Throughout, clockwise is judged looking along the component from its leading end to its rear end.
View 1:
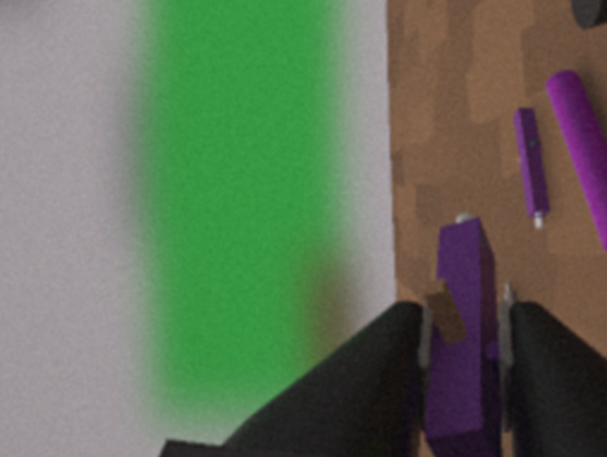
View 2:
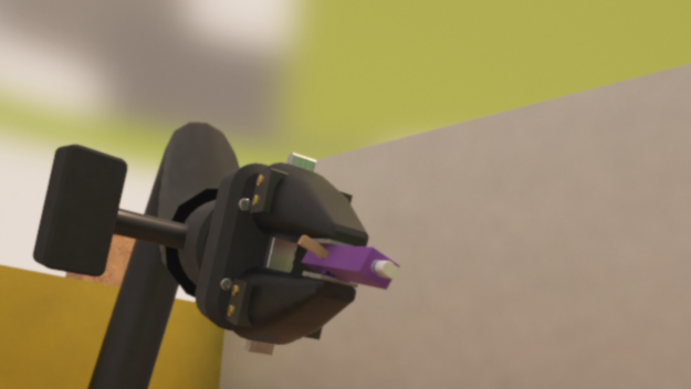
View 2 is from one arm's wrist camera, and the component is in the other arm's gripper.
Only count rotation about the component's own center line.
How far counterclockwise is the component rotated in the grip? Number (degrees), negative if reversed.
-18.2
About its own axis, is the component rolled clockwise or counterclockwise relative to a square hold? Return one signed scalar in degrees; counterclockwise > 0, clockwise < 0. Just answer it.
-18.2
